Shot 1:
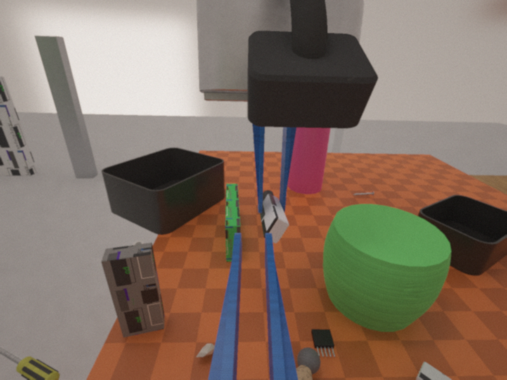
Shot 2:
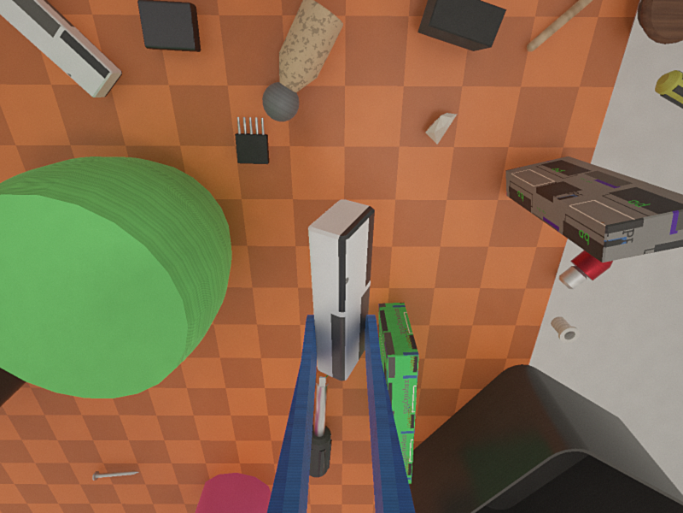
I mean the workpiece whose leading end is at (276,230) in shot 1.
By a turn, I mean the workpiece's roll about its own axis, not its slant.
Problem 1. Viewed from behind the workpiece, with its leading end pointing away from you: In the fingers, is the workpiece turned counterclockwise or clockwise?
counterclockwise

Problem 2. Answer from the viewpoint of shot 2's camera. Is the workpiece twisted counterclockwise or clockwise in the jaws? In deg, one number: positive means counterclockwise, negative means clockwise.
-29

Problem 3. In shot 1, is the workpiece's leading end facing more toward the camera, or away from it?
toward

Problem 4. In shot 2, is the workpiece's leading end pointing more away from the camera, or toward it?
toward

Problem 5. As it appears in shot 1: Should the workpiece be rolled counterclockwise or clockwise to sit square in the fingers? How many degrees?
counterclockwise, 29°
